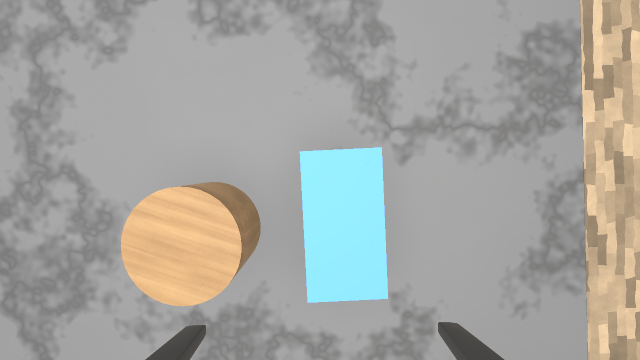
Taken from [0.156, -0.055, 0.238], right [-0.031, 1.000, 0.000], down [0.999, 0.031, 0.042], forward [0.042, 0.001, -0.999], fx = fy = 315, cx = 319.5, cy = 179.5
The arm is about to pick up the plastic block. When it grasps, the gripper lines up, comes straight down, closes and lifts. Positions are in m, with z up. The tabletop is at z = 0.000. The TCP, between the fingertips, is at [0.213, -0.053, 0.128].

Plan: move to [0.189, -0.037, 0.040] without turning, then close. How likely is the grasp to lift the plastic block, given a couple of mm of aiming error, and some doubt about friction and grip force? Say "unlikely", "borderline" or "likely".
borderline

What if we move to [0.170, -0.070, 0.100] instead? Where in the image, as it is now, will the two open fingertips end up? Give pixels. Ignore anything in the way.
[191, 198] and [380, 196]

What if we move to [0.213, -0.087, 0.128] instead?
[110, 327] and [342, 324]

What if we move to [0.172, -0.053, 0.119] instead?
[215, 212] and [434, 210]

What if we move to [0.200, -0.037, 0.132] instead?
[248, 298] and [491, 295]

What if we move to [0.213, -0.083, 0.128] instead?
[120, 327] and [352, 324]
